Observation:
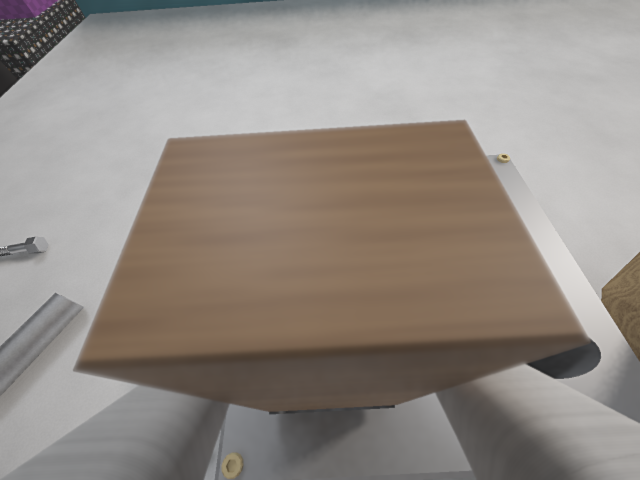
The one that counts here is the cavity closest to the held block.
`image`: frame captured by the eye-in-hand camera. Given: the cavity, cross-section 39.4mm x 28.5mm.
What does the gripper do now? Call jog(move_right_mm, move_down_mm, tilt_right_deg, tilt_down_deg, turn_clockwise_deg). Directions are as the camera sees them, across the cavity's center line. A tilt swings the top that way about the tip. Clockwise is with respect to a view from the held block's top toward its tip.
jog(-0.3, -0.3, 0, 0, 0)

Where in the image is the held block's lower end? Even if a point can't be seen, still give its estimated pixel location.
(329, 359)

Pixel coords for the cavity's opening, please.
(329, 362)

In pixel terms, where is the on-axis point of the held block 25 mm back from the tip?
(328, 339)

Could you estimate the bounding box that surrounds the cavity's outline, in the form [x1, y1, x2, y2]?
[269, 317, 395, 414]

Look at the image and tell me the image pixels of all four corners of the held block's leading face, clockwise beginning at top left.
(274, 322), (380, 316), (394, 402), (270, 409)

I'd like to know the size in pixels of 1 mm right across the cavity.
2.9

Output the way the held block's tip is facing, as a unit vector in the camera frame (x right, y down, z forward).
[0.04, 0.55, 0.83]

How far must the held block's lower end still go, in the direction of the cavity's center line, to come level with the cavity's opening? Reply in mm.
Can't tell exactly when looking along the axis: probably 0 to 10 mm. A side view would settle it.

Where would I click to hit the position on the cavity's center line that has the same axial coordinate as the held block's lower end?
(328, 358)

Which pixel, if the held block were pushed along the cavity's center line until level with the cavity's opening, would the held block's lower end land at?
(329, 363)
